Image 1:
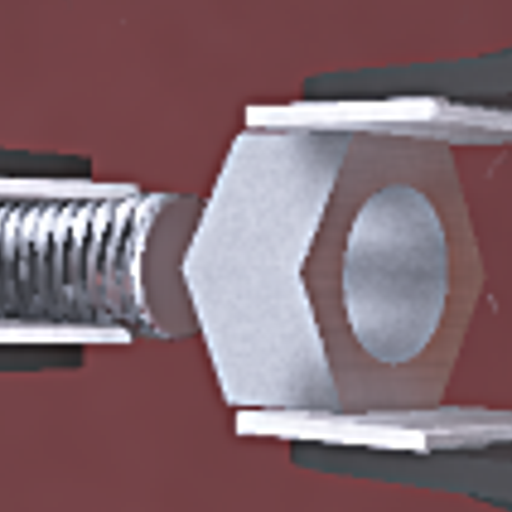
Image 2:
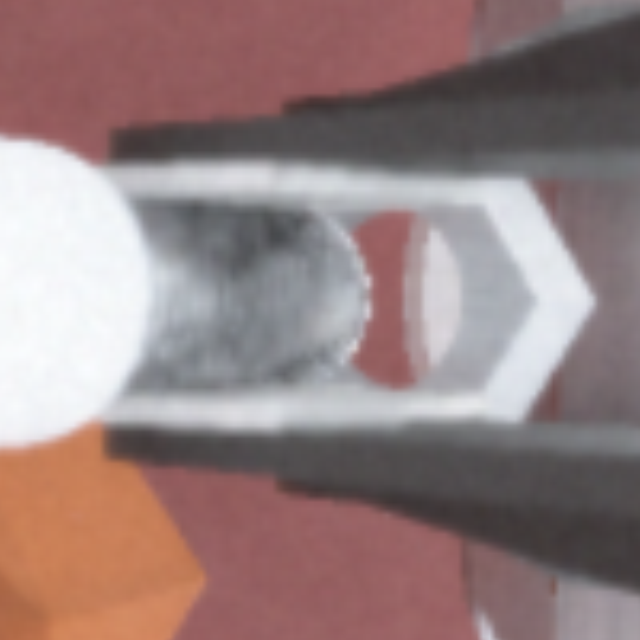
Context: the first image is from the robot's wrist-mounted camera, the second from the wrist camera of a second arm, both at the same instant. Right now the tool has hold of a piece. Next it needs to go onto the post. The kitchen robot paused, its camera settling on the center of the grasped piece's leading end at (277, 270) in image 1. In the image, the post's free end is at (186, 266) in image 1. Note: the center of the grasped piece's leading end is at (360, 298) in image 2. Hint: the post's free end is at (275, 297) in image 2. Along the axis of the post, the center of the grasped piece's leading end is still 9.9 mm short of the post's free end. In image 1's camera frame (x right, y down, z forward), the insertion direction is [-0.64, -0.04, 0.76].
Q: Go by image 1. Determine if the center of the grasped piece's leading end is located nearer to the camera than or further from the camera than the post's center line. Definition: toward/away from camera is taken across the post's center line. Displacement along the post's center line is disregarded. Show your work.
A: Image 1: leading end at (277, 270), post at (186, 266)
Image 2: leading end at (360, 298), post at (275, 297)
Let g be the gap along the axis, d the offset away from image 1's camera, and s the offset downward in image 1
s ≈ 0.0 mm
In image 1 it looks 6.6 mm out along the axis: 0.76 g + 0.64 d = 6.6
In image 2 it looks 5.1 mm out along the axis: 0.38 g - 0.93 d = 5.1
Solving: g = 9.9 mm, d = -1.4 mm
Answer: nearer
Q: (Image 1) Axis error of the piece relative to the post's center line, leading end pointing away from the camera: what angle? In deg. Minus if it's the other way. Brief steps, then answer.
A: Leading end at (277, 270)
10 mm back along its center line: (394, 274)
If it were straight, that would be at (394, 274)
The difference has a component of 0.0 px further from the camera
At about 8.38 px/mm, that's 0.0 / 8.38 = 0.0 mm
Its back end leans asin(0.0 / 10) = 0° that way
Answer: 0
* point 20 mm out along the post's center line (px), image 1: (408, 275)
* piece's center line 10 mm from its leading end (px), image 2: (417, 298)
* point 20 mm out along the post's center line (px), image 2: (395, 298)
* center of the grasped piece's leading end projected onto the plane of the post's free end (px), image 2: (299, 297)
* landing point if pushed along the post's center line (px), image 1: (173, 266)
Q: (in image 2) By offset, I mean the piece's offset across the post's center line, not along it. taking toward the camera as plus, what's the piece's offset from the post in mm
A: +1.5 mm
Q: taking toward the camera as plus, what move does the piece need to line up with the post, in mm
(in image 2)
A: -1.5 mm
